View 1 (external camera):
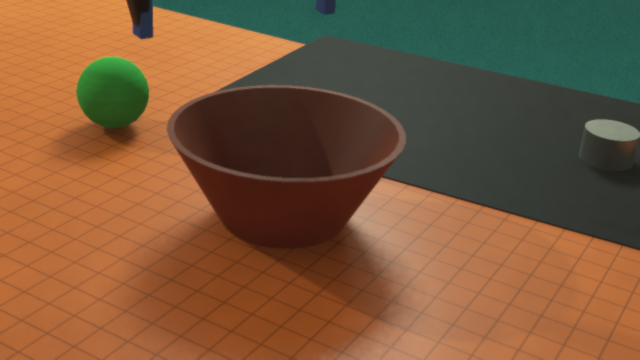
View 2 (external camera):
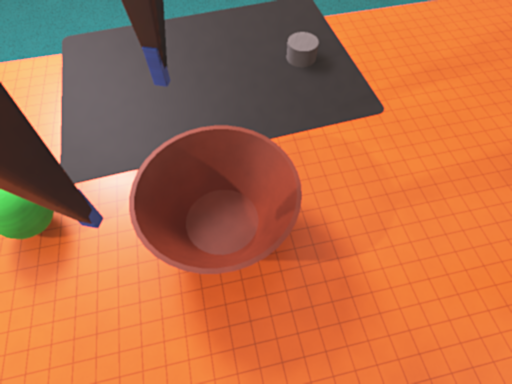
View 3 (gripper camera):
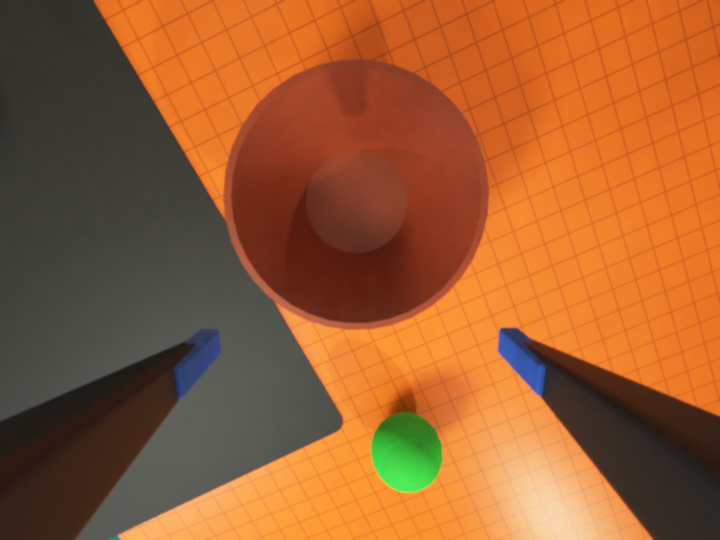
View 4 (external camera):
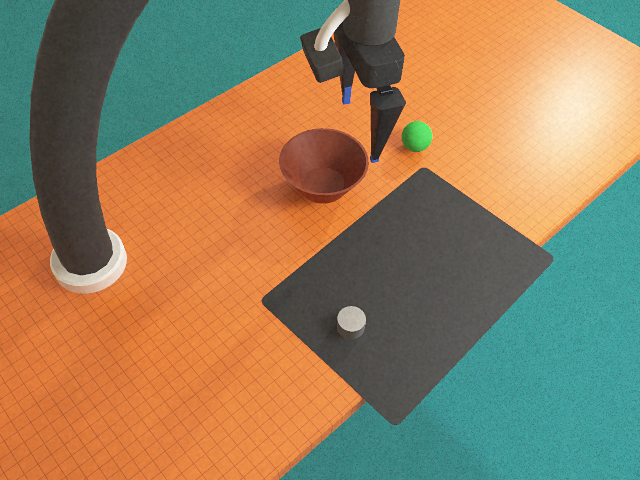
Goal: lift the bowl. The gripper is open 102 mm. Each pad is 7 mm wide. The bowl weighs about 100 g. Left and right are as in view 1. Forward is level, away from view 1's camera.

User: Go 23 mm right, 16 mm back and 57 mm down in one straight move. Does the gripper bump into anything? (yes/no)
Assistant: yes
